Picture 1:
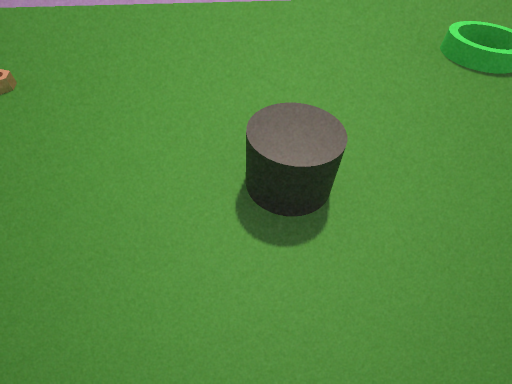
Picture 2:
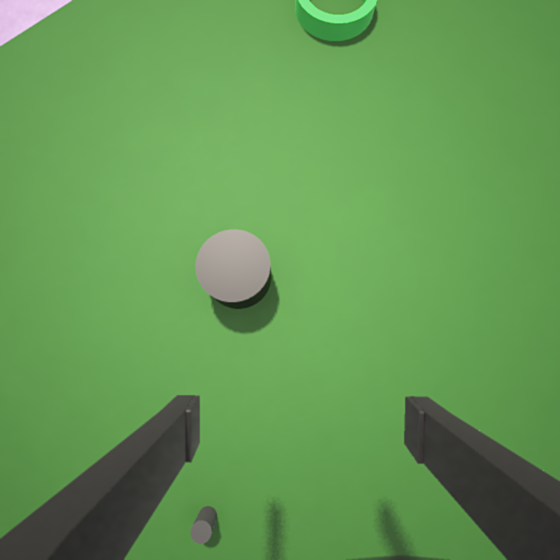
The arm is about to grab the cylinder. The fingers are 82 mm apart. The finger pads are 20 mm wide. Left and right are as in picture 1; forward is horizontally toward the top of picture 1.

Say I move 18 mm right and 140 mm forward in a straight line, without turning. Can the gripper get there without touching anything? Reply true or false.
true
